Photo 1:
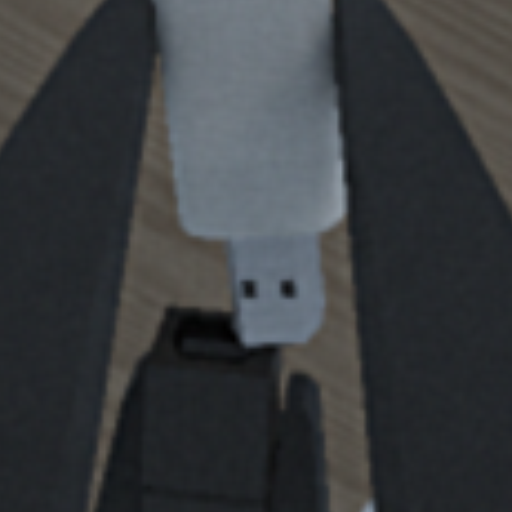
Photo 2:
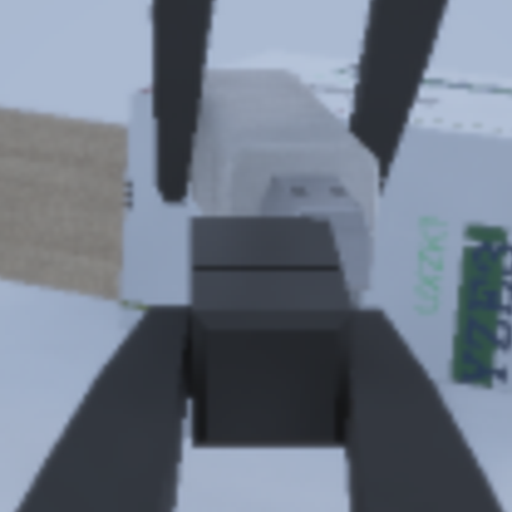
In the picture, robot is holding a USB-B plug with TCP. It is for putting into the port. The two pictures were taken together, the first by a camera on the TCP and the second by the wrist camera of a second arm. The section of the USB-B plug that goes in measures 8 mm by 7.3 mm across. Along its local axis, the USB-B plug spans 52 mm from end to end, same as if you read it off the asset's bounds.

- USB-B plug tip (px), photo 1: (278, 325)
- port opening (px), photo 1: (216, 340)
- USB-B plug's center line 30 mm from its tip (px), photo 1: (245, 19)
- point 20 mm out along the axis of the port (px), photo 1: (221, 146)
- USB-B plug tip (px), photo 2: (328, 250)
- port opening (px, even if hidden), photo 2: (259, 279)
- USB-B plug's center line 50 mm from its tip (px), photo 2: (235, 117)
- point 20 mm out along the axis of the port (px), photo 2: (251, 211)
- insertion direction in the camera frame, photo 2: [0.05, 0.33, -0.94]
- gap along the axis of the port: 3.2 mm
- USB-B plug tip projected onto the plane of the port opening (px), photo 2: (331, 261)
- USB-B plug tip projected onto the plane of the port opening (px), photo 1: (277, 355)
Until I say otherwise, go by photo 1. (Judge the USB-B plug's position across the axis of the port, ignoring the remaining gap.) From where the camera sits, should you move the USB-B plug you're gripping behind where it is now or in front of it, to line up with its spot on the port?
Behind
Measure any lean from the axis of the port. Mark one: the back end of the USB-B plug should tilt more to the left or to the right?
right
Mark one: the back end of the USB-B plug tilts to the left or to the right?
left
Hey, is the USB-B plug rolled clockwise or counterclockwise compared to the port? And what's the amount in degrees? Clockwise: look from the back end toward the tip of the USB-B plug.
counterclockwise, 2°
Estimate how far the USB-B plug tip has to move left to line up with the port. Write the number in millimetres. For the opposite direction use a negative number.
+5.8
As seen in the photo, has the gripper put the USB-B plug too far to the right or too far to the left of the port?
It has put it too far to the right.
